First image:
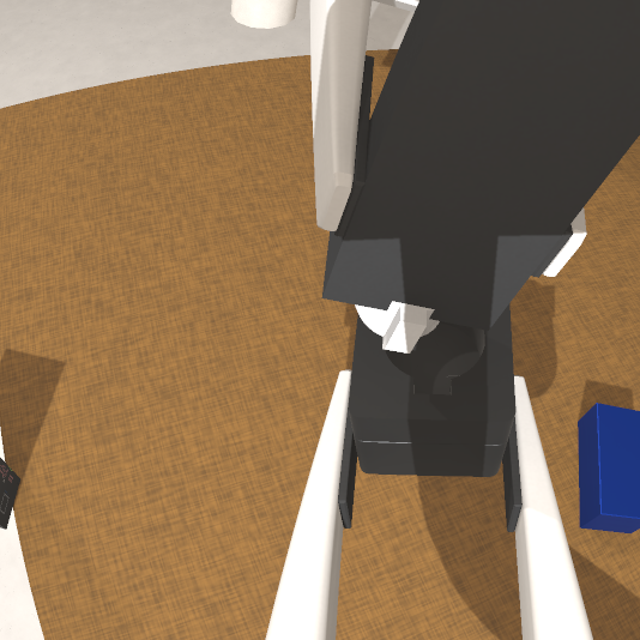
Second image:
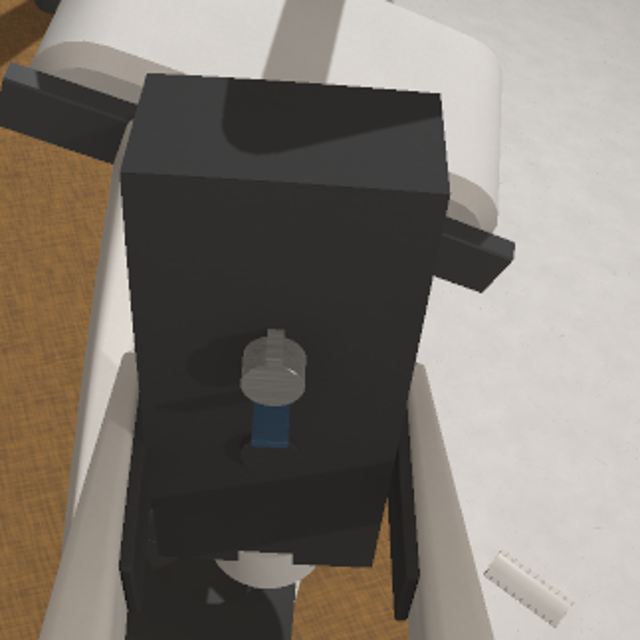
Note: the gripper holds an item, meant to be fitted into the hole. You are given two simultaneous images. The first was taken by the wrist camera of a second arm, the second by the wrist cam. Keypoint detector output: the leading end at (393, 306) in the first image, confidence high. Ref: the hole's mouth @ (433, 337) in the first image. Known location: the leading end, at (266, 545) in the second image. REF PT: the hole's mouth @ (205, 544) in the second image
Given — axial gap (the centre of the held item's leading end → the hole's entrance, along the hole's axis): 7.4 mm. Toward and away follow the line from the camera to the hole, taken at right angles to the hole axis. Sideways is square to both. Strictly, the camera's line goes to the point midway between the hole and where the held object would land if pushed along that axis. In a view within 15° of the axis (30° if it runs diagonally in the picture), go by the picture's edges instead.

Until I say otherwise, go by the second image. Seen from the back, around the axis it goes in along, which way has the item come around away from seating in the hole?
Counterclockwise
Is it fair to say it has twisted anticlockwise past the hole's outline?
Yes
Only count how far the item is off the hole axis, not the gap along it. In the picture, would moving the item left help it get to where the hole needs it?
Yes
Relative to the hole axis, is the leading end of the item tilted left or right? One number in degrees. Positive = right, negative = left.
16.8
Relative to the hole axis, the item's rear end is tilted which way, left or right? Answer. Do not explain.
Left
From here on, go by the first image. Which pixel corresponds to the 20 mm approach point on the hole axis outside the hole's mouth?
(437, 272)
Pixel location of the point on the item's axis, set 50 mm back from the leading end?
(502, 108)
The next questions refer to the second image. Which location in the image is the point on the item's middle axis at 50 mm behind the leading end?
(276, 333)
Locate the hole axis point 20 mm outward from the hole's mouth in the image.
(244, 484)
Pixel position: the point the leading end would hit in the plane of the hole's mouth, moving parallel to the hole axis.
(251, 565)
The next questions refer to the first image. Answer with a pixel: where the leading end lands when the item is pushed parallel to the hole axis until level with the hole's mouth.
(394, 328)
